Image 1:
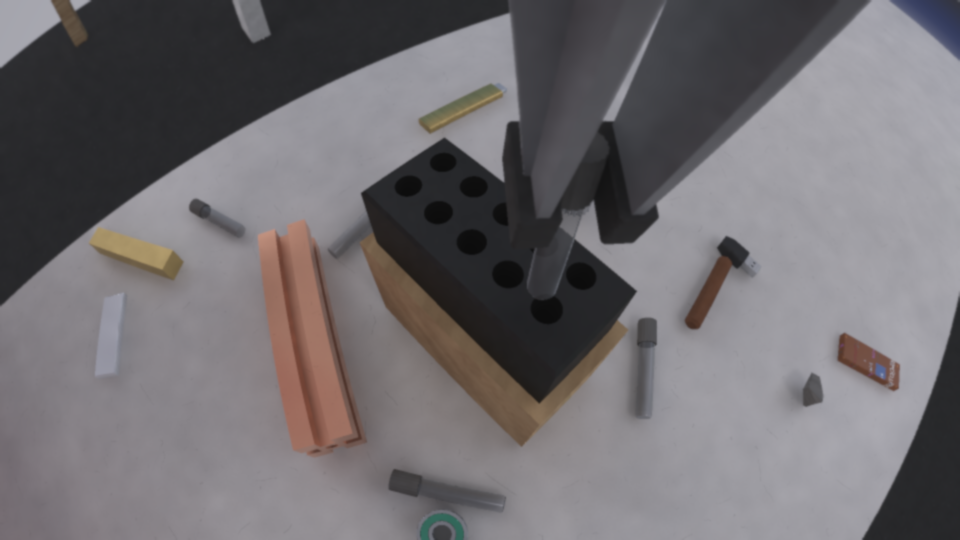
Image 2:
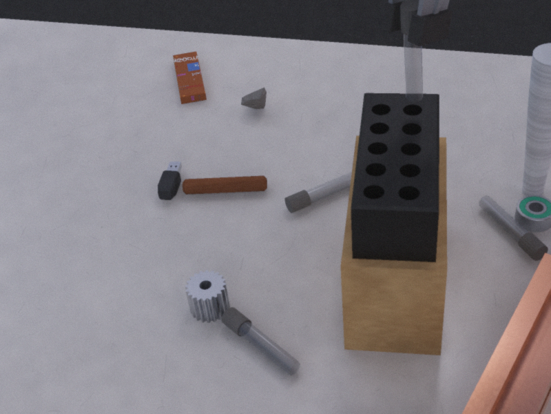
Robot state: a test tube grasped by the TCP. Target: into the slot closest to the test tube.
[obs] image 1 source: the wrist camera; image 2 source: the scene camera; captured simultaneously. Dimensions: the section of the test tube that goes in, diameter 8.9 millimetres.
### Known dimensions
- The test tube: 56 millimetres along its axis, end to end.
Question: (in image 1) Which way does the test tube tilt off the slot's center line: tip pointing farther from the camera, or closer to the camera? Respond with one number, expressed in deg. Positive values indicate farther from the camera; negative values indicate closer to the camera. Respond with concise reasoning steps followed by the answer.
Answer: Tip at (541, 287)
30 mm back along its center line: (559, 223)
If it were straight, that would be at (557, 229)
The difference has a component of 5.8 px farther from the camera
At about 3.41 px/mm, that's 5.8 / 3.41 = 1.7 mm
Its top leans asin(1.7 / 30) = 3° that way, so its tip points closer to the camera
=> -3
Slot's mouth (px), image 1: (546, 308)
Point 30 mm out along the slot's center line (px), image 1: (563, 259)
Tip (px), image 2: (414, 97)
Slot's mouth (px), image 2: (412, 110)
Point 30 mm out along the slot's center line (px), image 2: (414, 63)
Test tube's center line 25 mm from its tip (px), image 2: (413, 57)
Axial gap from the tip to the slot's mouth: 10.8 mm
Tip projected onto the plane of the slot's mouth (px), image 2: (414, 113)
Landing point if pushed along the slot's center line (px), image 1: (536, 303)
